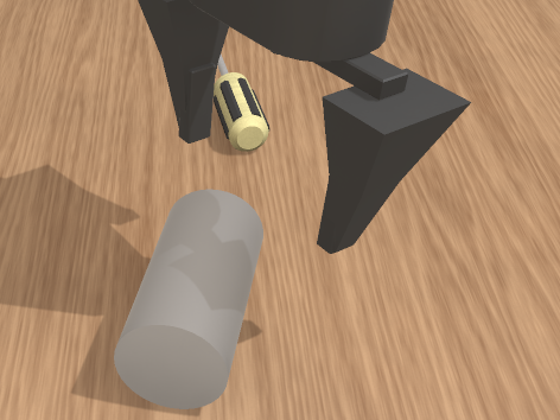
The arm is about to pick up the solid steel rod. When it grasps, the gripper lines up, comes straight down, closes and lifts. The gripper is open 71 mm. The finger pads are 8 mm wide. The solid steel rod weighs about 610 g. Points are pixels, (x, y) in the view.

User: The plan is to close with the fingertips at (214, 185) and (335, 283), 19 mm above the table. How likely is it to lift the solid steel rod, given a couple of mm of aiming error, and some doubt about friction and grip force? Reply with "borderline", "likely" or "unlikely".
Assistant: unlikely
